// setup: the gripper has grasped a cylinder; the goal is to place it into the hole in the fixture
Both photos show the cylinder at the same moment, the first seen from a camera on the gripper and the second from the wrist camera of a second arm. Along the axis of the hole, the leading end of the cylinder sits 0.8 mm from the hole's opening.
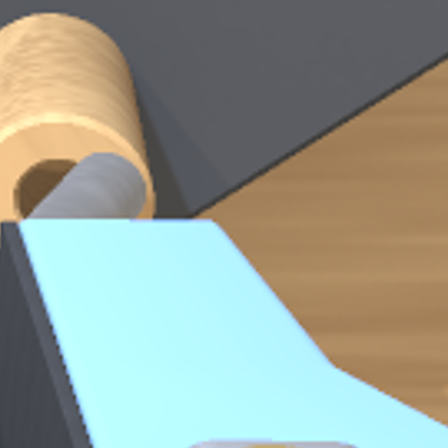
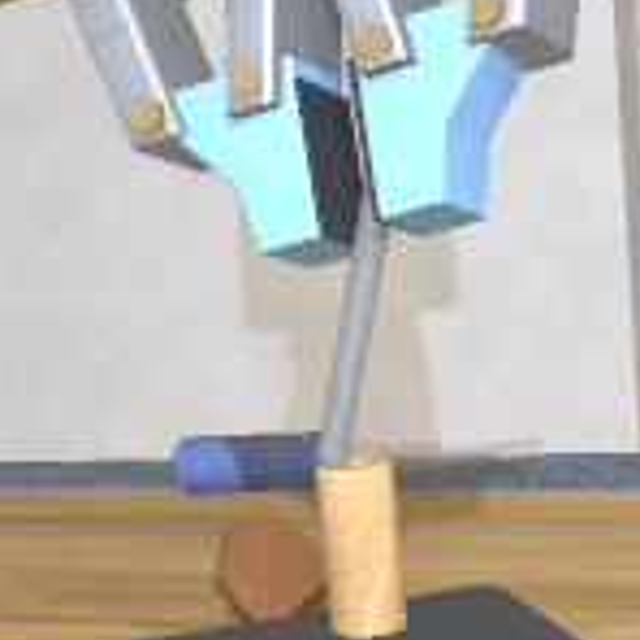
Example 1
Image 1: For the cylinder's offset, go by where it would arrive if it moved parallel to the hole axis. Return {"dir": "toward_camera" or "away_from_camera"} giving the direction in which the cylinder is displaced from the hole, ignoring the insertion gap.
{"dir": "toward_camera"}
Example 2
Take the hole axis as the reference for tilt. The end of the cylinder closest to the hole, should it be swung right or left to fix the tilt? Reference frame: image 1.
It should be swung left.
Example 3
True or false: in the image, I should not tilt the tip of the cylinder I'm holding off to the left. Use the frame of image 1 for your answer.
False
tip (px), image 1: [108, 188]
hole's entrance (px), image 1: [59, 202]
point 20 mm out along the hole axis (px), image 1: [69, 340]
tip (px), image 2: [331, 459]
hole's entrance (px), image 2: [353, 462]
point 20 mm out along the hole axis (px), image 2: [339, 313]
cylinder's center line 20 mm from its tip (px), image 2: [357, 314]
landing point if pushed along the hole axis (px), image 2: [332, 465]
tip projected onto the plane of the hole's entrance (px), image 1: [107, 184]
